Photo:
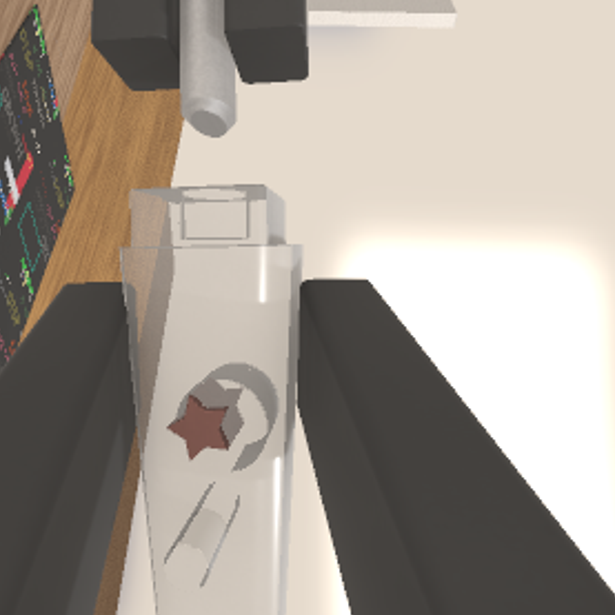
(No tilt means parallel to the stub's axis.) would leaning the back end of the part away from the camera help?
no
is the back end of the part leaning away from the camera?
yes
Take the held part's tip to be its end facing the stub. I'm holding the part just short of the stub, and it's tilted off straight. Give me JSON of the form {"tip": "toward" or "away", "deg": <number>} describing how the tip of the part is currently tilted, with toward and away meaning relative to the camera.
{"tip": "toward", "deg": 6}
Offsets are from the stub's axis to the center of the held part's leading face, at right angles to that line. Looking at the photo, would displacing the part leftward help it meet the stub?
Yes
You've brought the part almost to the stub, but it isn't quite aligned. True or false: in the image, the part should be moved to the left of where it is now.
True
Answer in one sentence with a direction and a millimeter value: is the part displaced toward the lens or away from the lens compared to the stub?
It is displaced 3.0 mm toward the lens.
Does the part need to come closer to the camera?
No.
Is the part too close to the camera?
Yes.
